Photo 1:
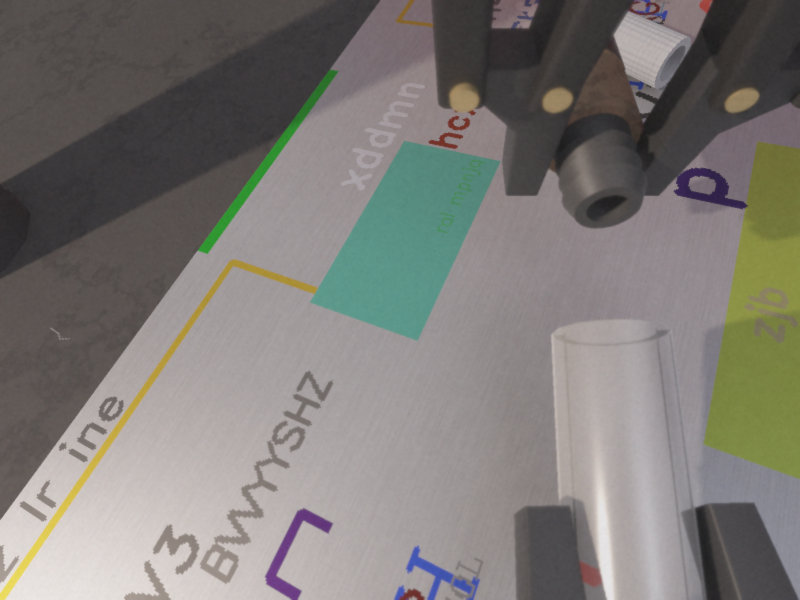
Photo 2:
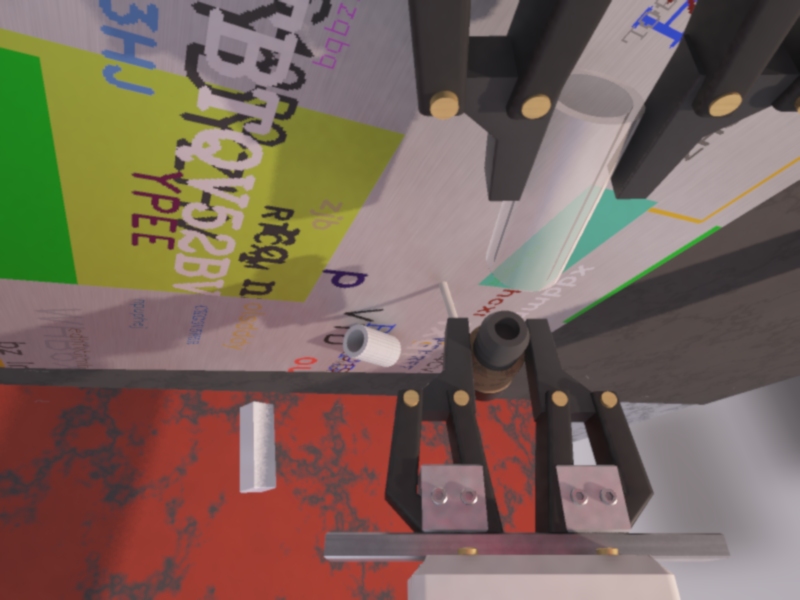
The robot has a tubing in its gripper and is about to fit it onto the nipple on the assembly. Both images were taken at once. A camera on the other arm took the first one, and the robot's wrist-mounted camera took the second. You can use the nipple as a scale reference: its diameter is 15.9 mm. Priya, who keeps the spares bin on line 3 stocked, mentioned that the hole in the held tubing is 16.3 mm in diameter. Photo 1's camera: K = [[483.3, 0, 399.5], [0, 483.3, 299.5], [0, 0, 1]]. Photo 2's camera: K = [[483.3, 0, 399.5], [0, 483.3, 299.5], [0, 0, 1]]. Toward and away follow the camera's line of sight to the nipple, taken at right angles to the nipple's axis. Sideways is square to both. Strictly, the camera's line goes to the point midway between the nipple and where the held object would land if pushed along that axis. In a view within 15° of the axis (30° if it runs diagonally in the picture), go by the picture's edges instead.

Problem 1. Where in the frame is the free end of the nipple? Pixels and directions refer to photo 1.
[607, 208]

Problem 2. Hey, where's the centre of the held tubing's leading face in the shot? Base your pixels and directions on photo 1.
[608, 333]

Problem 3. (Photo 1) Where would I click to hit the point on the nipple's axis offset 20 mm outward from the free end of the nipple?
[631, 299]

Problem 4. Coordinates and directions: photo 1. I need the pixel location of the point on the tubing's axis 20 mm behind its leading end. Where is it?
[618, 443]

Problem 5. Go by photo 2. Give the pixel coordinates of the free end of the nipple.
[507, 328]

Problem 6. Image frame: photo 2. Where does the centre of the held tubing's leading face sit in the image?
[522, 263]

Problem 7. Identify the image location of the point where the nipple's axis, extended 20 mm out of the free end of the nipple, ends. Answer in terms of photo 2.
[523, 298]

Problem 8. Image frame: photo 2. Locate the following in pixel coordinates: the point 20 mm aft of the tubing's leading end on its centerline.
[545, 209]

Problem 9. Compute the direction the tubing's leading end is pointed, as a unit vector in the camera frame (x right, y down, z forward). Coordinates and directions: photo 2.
[-0.08, 0.61, 0.79]

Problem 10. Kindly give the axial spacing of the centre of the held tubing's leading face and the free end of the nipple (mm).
21.9 mm

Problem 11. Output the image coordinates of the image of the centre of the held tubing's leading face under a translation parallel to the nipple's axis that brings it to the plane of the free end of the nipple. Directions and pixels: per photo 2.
[505, 299]

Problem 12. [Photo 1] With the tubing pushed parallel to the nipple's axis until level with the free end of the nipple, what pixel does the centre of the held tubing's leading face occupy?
[587, 239]

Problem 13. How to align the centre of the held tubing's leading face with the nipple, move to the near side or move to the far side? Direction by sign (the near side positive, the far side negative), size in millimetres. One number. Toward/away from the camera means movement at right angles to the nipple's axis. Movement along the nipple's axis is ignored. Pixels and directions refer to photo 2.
9.1

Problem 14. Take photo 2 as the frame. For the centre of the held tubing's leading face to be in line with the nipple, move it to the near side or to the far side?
Near side

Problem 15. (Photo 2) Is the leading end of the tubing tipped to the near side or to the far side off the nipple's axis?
Near side
